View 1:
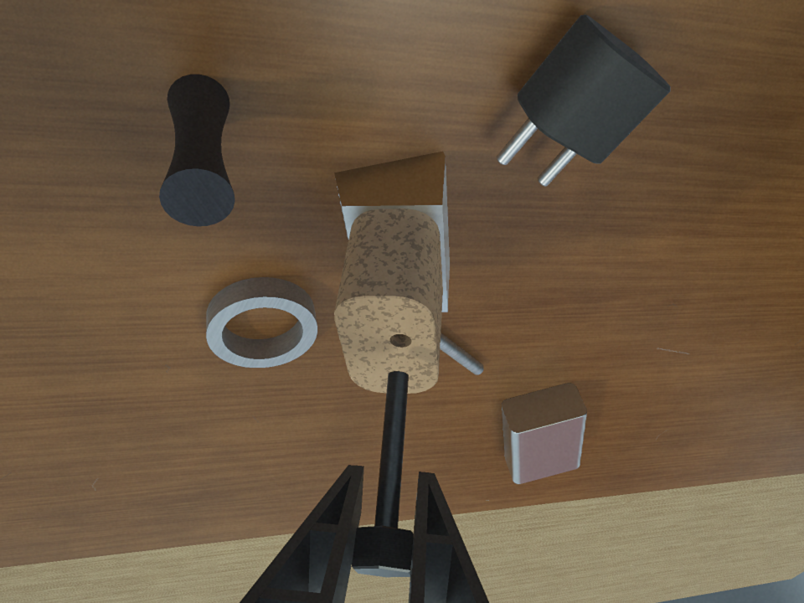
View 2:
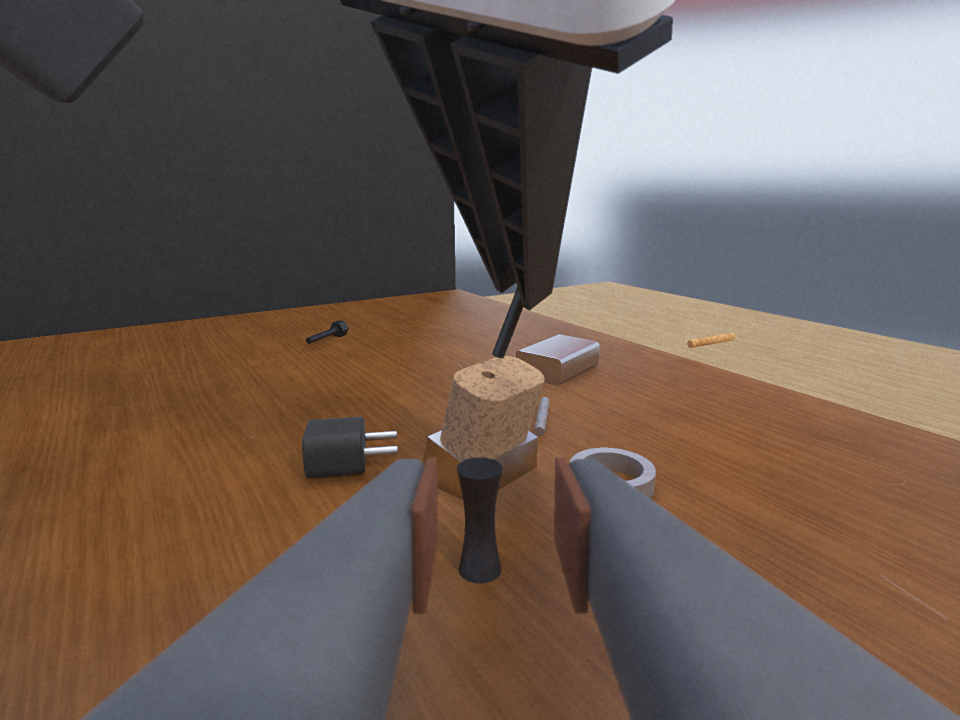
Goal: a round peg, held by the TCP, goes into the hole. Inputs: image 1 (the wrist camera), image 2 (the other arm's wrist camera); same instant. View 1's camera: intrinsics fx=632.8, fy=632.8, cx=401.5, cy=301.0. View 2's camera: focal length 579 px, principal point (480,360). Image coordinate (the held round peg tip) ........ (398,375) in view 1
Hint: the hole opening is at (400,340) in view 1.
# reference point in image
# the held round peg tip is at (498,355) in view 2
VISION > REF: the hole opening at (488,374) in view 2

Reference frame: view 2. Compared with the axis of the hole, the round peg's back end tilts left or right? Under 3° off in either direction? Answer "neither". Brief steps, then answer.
Leading end at (498,355)
20 mm back along its center line: (512,317)
If it were straight, that would be at (507,318)
The difference has a component of 4.6 px right
At about 2.17 px/mm, that's 4.6 / 2.17 = 2.1 mm
Its back end leans asin(2.1 / 20) = 6° that way, so its leading end points left
So: right
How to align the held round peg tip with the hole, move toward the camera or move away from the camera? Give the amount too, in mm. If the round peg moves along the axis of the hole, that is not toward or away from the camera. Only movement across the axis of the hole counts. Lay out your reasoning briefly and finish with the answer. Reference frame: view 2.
View 2: leading end at (498,355), hole at (488,374)
View 1: leading end at (398,375), hole at (400,340)
Let g be the gap along the axis, d the offset away from view 2's camera, and s the offset to the right in view 2
s ≈ 2.3 mm
In view 2 it looks 9.9 mm out along the axis: 0.88 g + 0.48 d = 9.9
In view 1 it looks 0.4 mm across the axis (right is positive): 0.69 d - 0.73 s = 0.4
Solving: g = 9.6 mm, d = 3.0 mm
So: toward, 3.0 mm
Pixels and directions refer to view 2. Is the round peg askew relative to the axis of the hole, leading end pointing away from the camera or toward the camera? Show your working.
If it were straight, the round peg would be seen about 63° from end-on
It's seen about 72° from end-on
Its back end leans 72 - 63 = 9° away from the camera, so its leading end points toward the camera
So: toward
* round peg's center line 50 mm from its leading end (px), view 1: (383,560)
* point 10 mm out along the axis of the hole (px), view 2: (492,356)
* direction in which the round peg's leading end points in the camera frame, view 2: [-0.33, 0.88, 0.33]
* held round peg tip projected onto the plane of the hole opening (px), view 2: (493,373)
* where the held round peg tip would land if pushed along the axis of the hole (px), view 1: (401,348)
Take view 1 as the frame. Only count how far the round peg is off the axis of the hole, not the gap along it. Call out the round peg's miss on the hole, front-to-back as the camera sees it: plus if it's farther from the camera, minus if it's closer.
+3.7 mm
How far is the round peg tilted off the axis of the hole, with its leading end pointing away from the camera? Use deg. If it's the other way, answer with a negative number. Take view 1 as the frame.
-10
